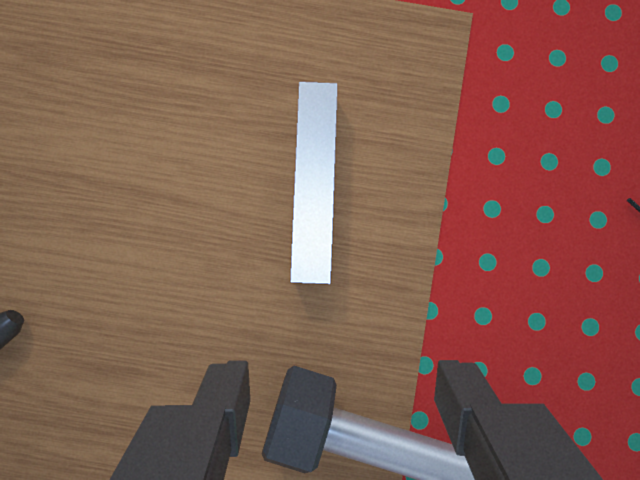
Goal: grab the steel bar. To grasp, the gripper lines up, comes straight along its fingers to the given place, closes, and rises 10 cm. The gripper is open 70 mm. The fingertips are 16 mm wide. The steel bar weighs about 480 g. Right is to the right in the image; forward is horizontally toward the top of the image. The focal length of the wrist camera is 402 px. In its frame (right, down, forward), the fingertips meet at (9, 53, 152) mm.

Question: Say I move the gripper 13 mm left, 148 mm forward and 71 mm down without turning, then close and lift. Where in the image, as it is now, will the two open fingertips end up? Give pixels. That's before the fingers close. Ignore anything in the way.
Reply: (249, 78) and (372, 78)

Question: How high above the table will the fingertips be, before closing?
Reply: 44 mm

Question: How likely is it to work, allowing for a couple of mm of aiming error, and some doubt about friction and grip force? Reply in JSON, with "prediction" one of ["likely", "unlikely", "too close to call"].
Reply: {"prediction": "unlikely"}
